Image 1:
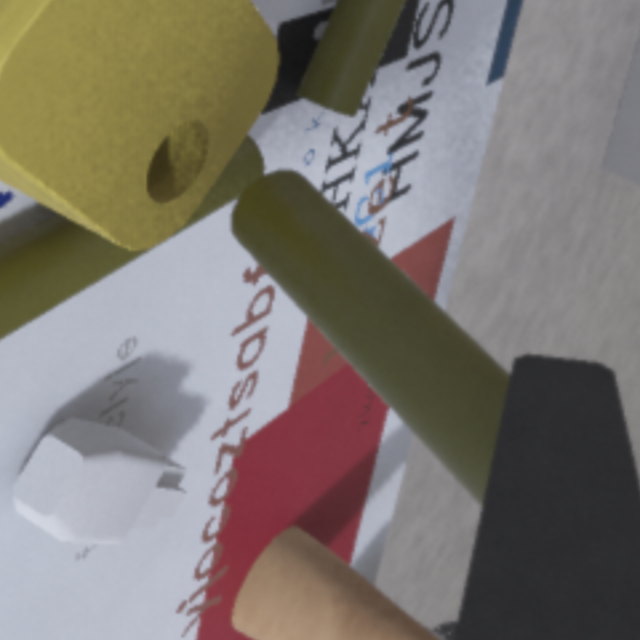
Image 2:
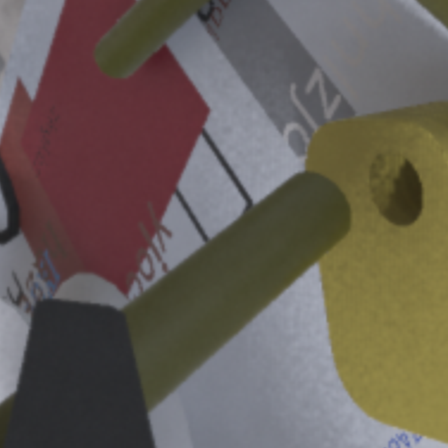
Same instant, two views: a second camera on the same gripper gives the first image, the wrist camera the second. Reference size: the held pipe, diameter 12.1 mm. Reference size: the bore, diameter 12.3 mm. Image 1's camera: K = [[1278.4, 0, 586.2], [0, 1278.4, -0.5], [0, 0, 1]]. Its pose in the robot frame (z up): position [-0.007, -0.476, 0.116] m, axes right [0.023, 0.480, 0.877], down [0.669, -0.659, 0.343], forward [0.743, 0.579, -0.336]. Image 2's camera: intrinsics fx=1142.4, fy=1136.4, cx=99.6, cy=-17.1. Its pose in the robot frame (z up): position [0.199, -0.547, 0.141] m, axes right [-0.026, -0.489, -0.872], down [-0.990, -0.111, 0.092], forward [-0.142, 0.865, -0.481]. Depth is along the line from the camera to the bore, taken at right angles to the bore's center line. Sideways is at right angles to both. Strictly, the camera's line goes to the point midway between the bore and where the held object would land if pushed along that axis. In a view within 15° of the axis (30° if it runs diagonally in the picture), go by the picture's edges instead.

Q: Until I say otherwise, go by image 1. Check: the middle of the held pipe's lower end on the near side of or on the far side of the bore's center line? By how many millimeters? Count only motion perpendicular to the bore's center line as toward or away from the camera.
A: 0 mm
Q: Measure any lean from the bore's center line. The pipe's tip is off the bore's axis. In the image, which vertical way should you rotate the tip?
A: Down
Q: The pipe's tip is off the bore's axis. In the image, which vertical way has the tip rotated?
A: Up
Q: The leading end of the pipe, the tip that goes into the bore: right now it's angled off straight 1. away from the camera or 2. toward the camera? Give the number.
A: 1
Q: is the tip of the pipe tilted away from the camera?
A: yes
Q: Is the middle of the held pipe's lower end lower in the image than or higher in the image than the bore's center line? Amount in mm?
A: 0 mm
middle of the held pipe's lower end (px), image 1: (271, 208)
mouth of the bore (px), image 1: (178, 162)
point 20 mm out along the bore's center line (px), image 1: (293, 219)
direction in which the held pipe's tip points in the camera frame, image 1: [-0.66, -0.41, 0.63]
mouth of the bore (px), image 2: (395, 188)
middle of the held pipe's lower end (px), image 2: (316, 207)
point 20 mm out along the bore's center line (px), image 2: (297, 211)
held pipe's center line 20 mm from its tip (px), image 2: (244, 268)
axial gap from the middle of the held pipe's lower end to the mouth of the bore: 16 mm
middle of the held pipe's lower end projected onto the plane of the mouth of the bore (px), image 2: (395, 188)
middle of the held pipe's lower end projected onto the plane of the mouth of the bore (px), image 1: (178, 162)
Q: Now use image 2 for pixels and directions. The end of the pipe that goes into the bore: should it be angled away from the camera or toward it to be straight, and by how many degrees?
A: Toward the camera, 13°
